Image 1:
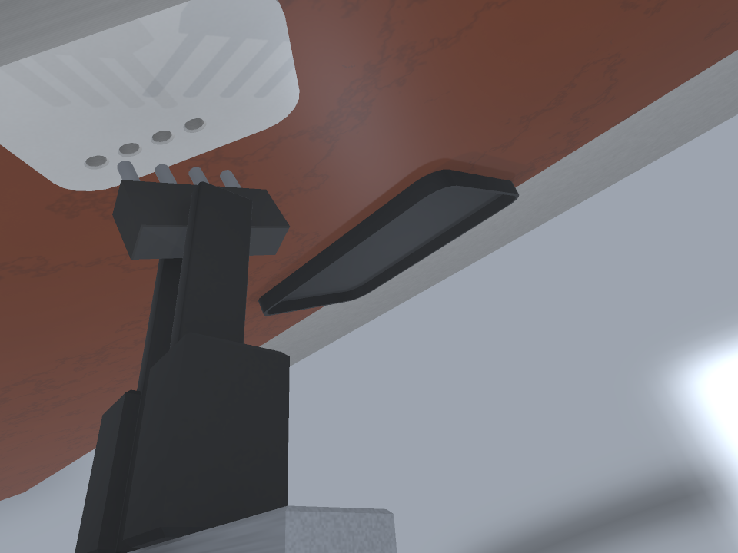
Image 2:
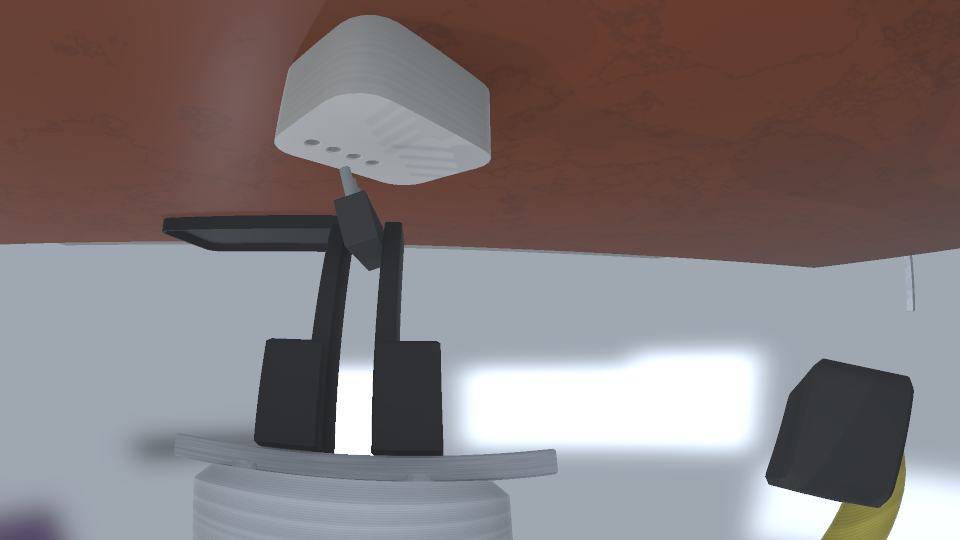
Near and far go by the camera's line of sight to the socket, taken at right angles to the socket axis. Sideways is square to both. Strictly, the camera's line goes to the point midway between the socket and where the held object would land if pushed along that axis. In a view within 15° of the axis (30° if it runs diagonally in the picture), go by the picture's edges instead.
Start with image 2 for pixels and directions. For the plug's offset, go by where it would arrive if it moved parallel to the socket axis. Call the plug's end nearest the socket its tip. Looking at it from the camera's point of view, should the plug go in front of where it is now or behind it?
front
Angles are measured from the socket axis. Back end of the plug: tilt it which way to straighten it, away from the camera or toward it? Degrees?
Away from the camera, 10°
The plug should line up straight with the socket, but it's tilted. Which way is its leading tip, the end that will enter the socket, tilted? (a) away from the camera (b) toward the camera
a
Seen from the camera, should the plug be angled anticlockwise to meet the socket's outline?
Yes
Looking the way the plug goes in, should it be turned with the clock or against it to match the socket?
Against it
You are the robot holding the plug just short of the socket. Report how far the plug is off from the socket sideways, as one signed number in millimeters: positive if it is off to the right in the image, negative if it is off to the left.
+4 mm
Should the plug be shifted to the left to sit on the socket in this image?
Yes
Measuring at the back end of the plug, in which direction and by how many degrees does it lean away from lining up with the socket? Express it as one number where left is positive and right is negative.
-16°
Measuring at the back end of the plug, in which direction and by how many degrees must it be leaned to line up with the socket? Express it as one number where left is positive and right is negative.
+16°
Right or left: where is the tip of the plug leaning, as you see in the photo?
left
